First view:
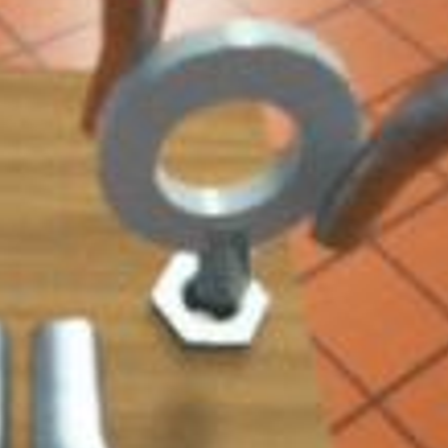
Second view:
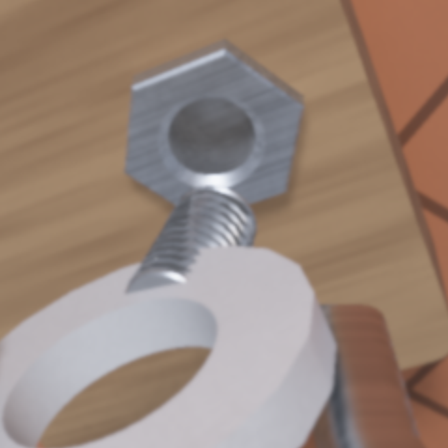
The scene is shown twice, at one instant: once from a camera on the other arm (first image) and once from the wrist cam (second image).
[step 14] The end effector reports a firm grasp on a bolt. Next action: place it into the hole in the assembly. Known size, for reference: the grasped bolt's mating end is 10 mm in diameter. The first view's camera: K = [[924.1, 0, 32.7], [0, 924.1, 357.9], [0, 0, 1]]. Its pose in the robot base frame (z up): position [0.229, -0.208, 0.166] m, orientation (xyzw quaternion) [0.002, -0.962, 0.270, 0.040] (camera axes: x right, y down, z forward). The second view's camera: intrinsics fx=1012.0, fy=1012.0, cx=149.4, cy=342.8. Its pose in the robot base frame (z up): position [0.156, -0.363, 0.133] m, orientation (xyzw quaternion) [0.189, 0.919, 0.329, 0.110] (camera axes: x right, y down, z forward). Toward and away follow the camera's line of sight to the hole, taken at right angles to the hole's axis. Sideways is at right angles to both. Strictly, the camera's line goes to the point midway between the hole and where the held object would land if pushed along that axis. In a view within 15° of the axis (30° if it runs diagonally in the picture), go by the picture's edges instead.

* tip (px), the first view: (223, 284)
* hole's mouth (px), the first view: (211, 297)
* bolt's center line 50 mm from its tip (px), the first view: (225, 38)
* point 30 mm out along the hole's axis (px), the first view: (256, 190)
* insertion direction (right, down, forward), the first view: [-0.08, 0.52, 0.85]
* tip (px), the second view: (216, 220)
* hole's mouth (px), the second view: (211, 142)
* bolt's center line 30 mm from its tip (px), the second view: (125, 387)
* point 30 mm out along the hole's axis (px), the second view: (201, 296)
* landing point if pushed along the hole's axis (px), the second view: (219, 174)
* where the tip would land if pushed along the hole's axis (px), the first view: (209, 316)

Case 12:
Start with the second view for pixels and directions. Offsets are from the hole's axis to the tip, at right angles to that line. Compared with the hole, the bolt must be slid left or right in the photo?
Left

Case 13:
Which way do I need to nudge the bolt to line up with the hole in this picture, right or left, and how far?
Left, 1.2 mm

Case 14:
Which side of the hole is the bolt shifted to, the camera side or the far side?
The far side, 4.4 mm.

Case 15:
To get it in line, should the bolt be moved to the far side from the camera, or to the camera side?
To the camera side, 4.4 mm.

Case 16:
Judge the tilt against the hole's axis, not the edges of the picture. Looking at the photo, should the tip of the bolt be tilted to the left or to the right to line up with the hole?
To the left.

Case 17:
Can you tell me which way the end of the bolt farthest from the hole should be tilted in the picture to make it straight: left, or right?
Right
